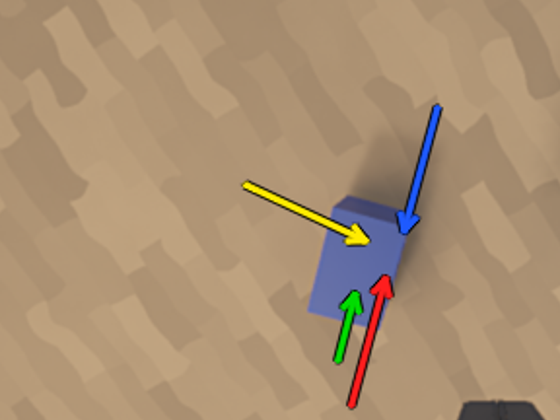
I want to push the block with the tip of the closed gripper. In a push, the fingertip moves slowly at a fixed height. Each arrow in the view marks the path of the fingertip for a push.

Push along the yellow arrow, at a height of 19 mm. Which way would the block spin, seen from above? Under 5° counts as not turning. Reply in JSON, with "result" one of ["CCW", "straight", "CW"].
{"result": "CW"}
